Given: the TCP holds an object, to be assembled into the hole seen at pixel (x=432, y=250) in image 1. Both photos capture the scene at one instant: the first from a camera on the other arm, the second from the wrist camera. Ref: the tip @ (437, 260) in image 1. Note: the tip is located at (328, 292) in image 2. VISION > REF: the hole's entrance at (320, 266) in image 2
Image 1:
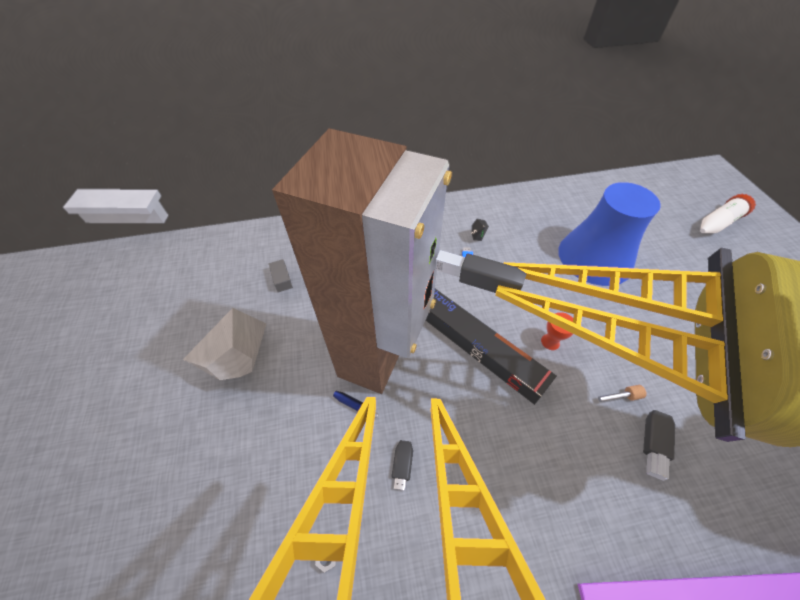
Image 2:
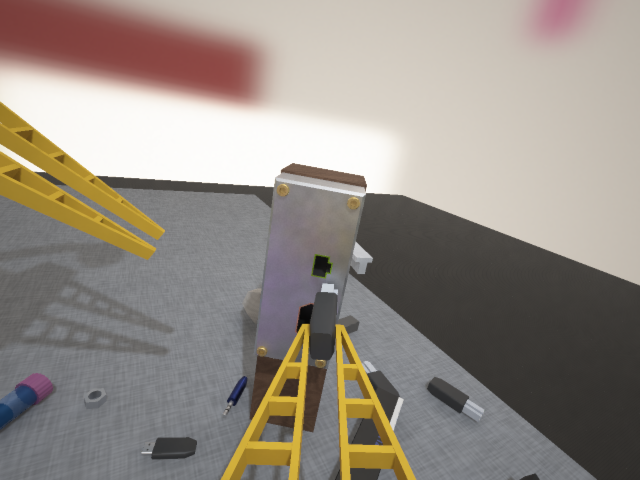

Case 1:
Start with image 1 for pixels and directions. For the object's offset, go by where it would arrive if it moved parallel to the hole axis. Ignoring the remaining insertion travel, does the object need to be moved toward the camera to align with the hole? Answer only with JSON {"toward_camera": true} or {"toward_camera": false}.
{"toward_camera": true}

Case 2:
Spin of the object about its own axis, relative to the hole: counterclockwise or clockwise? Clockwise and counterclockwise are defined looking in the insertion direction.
counterclockwise
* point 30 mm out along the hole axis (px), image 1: (487, 266)
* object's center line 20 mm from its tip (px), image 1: (471, 270)
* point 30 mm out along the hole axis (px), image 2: (315, 291)
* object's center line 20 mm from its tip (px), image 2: (325, 311)
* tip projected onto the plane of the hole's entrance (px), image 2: (328, 291)
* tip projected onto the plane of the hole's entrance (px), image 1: (434, 259)

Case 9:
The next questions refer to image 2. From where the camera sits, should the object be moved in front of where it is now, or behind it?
in front

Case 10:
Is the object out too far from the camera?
Yes
